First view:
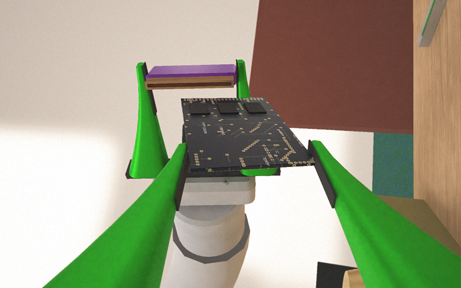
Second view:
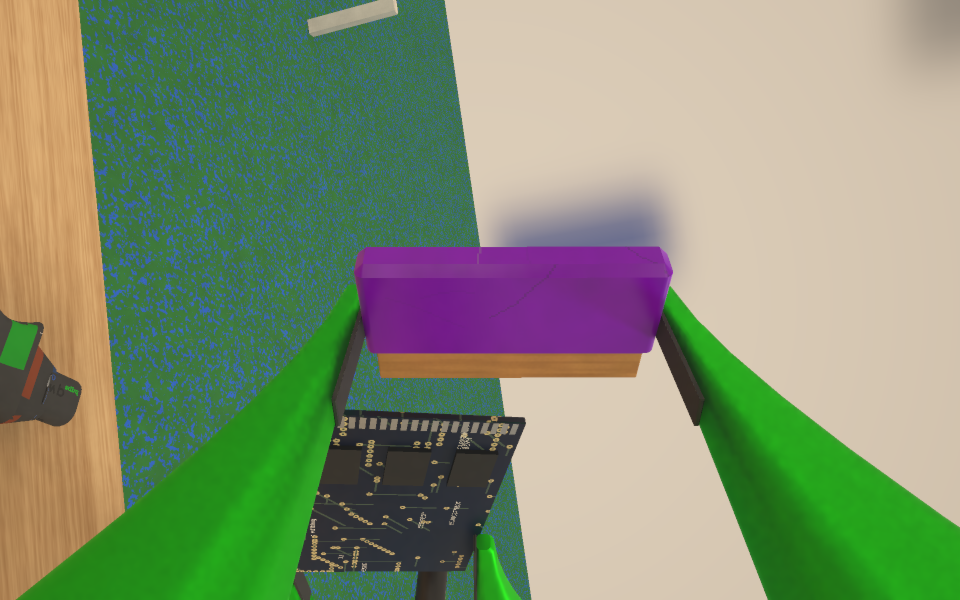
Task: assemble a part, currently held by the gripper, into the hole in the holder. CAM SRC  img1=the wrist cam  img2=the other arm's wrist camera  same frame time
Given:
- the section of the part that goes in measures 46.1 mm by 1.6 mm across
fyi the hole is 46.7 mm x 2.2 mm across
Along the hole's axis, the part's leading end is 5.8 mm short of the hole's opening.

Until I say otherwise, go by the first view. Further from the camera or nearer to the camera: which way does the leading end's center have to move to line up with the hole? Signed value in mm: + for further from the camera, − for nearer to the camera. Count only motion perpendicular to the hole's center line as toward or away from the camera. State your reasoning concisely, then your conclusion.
The first view: leading end at (223,99), hole at (189,84)
The second view: leading end at (410,415), hole at (508,368)
Let g be the gap along the axis, d the offset away from the first view's camera, and s the offset to the right in the first view
s ≈ 19.9 mm
In the first view it looks 0.2 mm out along the axis: 0.34 g + 0.93 d - 0.16 s = 0.2
In the second view it looks 9.9 mm out along the axis: 0.65 g + 0.72 d + 0.25 s = 9.9
Solving: g = 6.0 mm, d = 1.5 mm
=> -1.5
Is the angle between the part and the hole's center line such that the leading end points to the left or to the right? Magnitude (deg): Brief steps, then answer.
Leading end at (223,99)
50 mm back along its center line: (244,142)
If it were straight, that would be at (220,144)
The difference has a component of 22.7 px to the right
At about 2.46 px/mm, that's 22.7 / 2.46 = 9.2 mm
Its rear end leans asin(9.2 / 50) = 11° that way, so its leading end points to the left
=> left, 11 deg
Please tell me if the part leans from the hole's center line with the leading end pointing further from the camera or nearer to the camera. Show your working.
Leading end at (223,99)
50 mm back along its center line: (244,142)
If it were straight, that would be at (220,144)
The difference has a component of 5.8 px nearer to the camera
At about 2.18 px/mm, that's 5.8 / 2.18 = 2.7 mm
Its rear end leans asin(2.7 / 50) = 3° that way, so its leading end points further from the camera
=> further
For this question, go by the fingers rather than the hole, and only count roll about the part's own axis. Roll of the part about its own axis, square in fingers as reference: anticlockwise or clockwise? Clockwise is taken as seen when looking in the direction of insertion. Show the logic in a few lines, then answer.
Across its leading end, its midline runs from (181,99) to (263,98)
Square in the fingers, that would run from (181,103) to (263,95)
So it's rolled about 5° clockwise
=> clockwise
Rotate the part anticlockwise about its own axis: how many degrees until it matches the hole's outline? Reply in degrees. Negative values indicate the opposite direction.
5
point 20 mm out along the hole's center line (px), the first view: (184,97)
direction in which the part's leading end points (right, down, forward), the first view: [-0.19, -0.47, 0.86]
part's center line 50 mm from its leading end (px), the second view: (386,535)
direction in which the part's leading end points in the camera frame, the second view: [0.19, -0.71, -0.67]
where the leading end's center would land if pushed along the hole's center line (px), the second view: (408,396)
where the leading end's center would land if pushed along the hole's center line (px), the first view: (223,95)
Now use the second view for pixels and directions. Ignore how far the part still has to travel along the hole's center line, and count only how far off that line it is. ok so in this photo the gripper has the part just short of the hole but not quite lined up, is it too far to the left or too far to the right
too far to the left
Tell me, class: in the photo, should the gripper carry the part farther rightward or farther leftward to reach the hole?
It should carry it farther rightward.
